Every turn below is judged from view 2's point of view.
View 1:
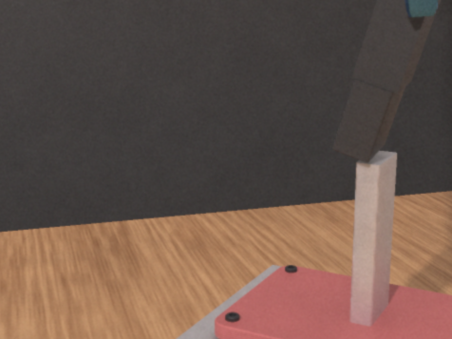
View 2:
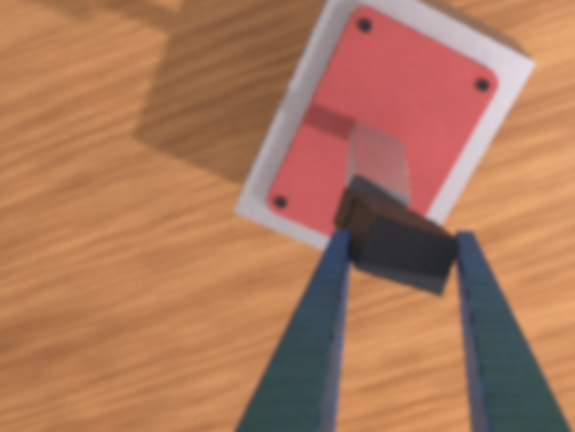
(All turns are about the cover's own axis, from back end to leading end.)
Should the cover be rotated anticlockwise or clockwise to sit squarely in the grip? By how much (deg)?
20° anticlockwise

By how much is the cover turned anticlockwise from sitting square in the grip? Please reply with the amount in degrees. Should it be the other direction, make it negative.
-20
